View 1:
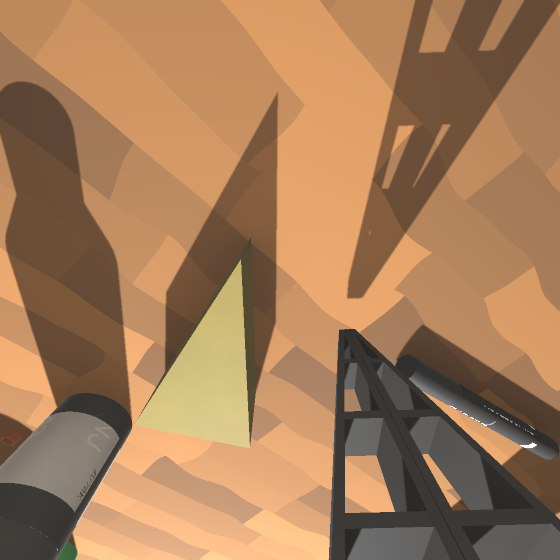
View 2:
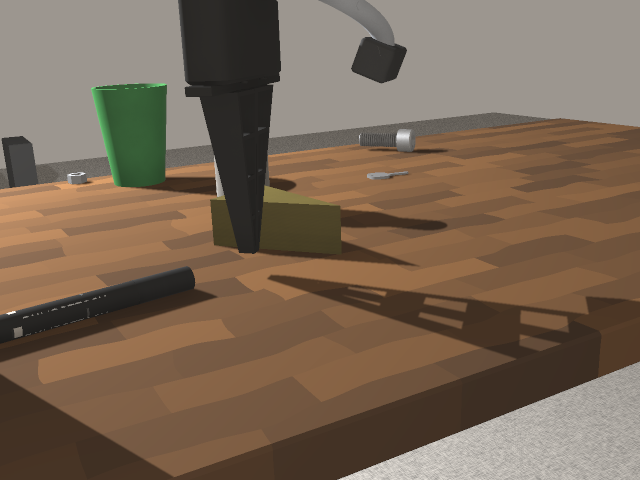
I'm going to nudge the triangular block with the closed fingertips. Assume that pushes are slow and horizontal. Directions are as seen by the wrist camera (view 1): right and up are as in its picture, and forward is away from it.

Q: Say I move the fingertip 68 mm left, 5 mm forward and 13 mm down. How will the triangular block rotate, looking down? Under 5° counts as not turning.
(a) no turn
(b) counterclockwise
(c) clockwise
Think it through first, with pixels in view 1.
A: The push goes from [346, 338] to [226, 358].
In view 1, it goes mostly left.
The center of mass is at [215, 362]. Projected to the push's height, it's at [216, 358].
The push's line passes through the center of mass.
Pushing left, through the center of mass, slides it with almost no turn.
Answer: a

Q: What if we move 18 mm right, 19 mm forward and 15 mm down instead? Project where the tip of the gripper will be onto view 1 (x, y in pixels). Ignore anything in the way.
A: [367, 354]

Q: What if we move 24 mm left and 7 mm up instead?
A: [303, 325]

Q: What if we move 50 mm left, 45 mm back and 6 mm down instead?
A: [244, 382]

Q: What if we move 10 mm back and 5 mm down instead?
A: [351, 351]
